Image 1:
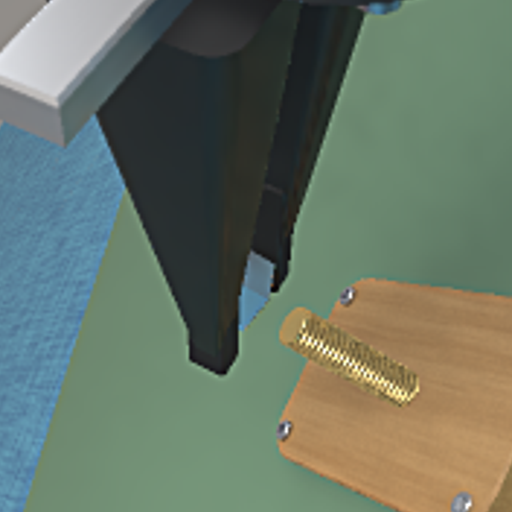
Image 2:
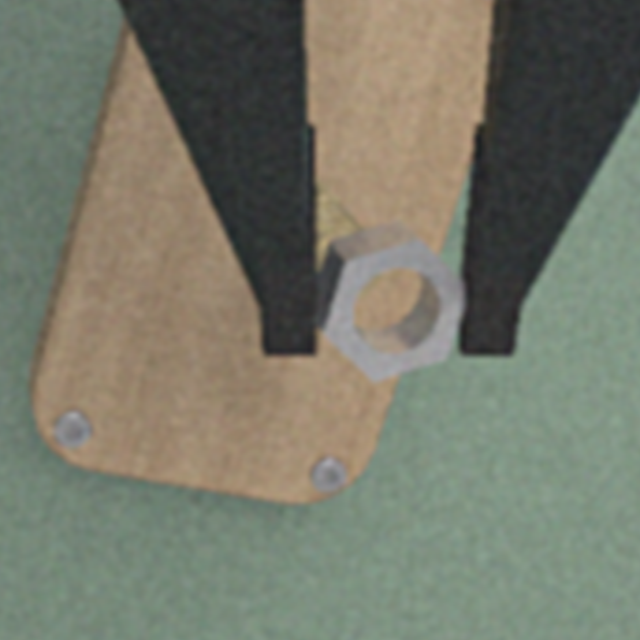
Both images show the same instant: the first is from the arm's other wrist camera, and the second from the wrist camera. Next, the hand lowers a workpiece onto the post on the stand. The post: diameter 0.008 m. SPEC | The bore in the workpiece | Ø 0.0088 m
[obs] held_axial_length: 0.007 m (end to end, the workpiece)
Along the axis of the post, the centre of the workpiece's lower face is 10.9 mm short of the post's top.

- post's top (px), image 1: (292, 325)
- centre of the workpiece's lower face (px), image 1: (250, 296)
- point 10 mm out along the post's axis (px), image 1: (248, 300)
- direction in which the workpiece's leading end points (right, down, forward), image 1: [0.80, 0.43, 0.42]
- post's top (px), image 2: (348, 268)
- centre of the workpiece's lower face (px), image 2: (377, 287)
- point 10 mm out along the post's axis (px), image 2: (374, 301)
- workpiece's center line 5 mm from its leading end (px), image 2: (391, 305)
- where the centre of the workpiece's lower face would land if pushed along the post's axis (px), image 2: (348, 252)
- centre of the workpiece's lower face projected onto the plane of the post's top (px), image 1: (297, 323)
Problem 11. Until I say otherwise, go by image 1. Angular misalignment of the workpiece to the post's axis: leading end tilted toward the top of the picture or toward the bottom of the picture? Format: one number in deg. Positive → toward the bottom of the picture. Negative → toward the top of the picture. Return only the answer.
0
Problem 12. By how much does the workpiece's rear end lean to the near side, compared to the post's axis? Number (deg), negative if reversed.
1
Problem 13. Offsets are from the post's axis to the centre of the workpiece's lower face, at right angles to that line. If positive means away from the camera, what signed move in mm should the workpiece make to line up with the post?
+1.6 mm
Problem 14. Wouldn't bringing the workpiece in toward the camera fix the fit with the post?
No
